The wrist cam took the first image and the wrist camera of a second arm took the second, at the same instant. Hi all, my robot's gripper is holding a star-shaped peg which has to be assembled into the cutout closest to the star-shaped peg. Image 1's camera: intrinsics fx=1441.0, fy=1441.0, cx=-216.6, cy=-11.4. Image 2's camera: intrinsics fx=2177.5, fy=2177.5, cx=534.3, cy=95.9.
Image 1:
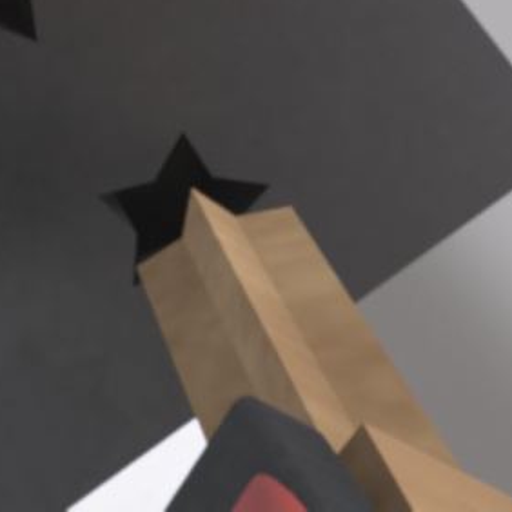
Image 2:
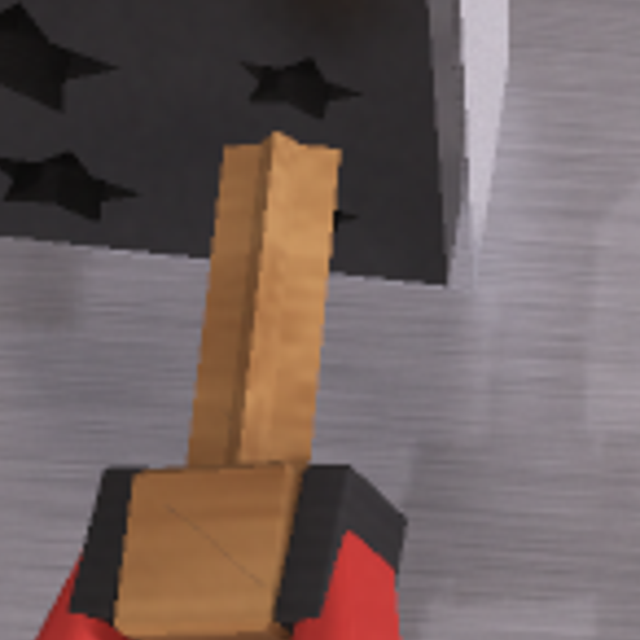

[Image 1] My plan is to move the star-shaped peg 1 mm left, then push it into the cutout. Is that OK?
No. Swing the star-shaped peg's tail end 6° toward the top of the picture, pivoting on its leading end. Twist it 21° clockwise, as seen from its tail end. Then make that move, and slide it straight in.
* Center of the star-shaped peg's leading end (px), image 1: (222, 258)
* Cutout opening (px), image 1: (184, 216)
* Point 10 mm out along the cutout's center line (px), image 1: (210, 256)
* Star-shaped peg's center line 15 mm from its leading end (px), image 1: (267, 346)
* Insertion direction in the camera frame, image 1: [0.02, -0.22, 0.97]
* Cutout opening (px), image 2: (296, 87)
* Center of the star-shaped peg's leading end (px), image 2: (285, 155)
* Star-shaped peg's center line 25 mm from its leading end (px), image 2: (265, 335)
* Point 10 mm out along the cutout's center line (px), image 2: (283, 152)
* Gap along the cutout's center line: 11 mm
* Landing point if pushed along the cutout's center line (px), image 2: (299, 85)
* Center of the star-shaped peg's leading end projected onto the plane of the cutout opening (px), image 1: (193, 215)
